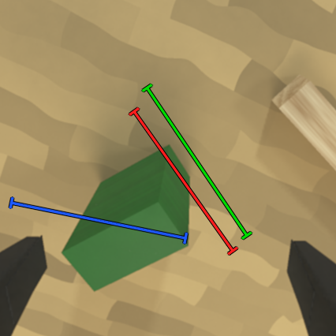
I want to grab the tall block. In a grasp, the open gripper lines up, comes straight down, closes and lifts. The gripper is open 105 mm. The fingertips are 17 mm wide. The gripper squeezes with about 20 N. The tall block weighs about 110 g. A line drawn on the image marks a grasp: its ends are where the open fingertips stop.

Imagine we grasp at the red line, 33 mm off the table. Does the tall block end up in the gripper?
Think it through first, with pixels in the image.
Open fingertips: (134, 111) and (232, 250)
Way in: clear.
The fingers overlap it by 46 mm from their tips.
Width at the pads: 27 mm
Once gripped, the pads press on it head-on.
Weight: about 110 g
Center of mass: (136, 208), 26 mm horizontally from the middle of where it's gripped
The pads can hold that.
Answer: Yes
